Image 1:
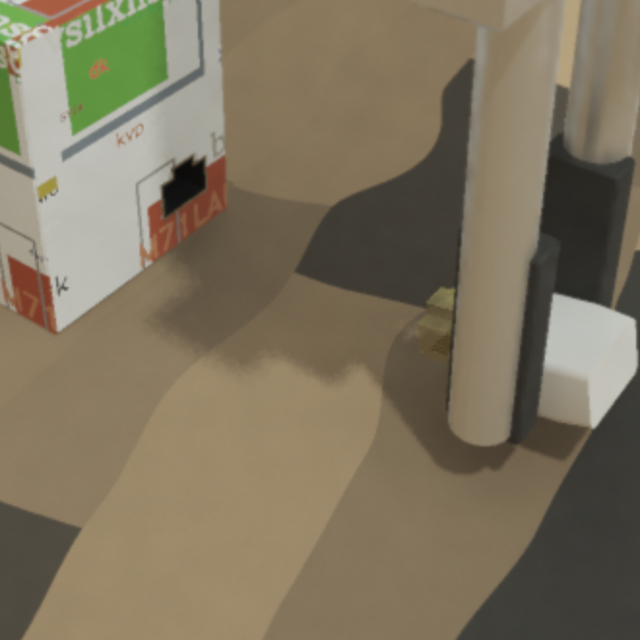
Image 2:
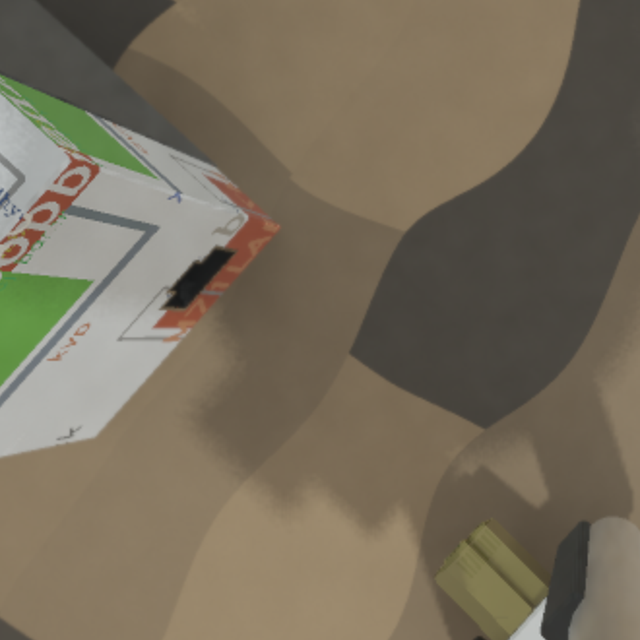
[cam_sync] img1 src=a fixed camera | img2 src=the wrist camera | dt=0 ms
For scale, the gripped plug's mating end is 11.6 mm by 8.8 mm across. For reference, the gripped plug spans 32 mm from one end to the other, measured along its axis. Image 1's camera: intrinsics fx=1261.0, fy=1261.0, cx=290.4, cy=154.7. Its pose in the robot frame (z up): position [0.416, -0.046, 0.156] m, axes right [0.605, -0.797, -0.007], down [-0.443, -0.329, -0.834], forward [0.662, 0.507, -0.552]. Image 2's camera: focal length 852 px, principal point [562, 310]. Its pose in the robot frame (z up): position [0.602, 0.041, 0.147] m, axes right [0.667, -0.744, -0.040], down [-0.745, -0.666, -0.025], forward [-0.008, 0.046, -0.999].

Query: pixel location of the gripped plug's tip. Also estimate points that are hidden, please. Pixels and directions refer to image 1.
[436, 321]

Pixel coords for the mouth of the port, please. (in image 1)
[184, 187]

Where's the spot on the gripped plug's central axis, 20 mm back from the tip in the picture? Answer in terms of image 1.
[541, 351]

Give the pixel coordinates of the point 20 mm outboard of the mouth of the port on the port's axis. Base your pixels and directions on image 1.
[264, 223]

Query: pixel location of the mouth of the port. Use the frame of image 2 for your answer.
[199, 279]

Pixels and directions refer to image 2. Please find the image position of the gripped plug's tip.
[463, 546]

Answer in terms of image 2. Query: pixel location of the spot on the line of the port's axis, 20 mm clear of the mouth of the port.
[290, 362]

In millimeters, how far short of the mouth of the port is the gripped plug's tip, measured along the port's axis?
60 mm

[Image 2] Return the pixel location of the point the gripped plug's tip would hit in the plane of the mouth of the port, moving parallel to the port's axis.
[188, 294]

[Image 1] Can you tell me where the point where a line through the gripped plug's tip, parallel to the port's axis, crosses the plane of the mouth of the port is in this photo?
[173, 199]

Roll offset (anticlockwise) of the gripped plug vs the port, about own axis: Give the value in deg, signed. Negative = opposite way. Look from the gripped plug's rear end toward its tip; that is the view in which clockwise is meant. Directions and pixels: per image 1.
1

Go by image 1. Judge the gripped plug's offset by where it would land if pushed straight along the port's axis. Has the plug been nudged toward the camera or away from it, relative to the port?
Toward it

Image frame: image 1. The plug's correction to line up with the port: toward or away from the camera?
Away

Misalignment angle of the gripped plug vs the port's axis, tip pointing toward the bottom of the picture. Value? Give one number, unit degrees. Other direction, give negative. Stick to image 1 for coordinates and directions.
8

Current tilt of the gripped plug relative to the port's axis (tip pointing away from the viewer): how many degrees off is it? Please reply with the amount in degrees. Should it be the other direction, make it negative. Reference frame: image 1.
7

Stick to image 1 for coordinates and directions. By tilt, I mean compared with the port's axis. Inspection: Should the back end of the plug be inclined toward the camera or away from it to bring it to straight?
The back end should be inclined 7° away from the camera.

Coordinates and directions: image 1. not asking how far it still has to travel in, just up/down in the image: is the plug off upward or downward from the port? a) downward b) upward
a

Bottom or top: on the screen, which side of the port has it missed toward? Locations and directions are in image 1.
bottom
